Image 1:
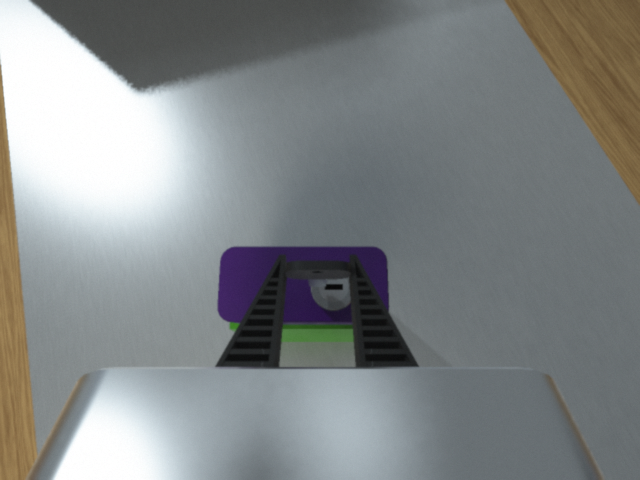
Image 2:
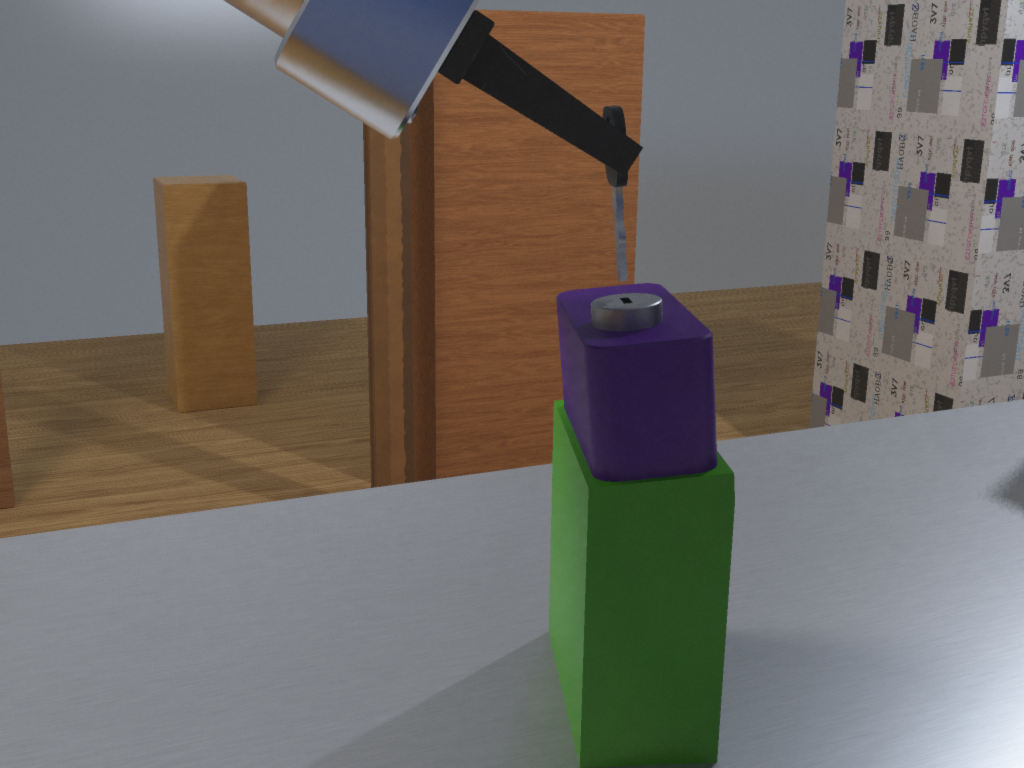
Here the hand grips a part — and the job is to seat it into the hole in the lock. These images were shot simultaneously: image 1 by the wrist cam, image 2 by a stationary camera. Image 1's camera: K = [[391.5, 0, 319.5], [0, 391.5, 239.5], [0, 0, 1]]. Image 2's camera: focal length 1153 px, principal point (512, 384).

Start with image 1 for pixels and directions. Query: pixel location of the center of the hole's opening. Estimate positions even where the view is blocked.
(333, 286)
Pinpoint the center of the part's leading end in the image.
(318, 284)
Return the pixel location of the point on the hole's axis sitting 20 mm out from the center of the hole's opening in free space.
(335, 281)
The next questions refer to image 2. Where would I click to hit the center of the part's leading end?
(622, 280)
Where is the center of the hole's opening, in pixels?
(626, 300)
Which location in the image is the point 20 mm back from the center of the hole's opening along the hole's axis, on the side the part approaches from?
(622, 233)
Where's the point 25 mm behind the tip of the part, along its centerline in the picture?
(617, 196)
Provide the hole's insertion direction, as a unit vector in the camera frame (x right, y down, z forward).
[0.08, 0.96, 0.28]
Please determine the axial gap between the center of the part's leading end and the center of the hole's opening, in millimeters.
4.6 mm
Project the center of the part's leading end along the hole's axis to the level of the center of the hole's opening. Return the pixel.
(623, 295)
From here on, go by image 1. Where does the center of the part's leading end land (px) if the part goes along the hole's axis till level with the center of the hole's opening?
(318, 285)
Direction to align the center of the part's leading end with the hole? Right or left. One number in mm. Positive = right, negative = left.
+7.0
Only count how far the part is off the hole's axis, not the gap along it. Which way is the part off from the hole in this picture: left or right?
left
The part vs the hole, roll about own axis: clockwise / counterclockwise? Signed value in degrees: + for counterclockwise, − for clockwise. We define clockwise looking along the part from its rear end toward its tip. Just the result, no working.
0
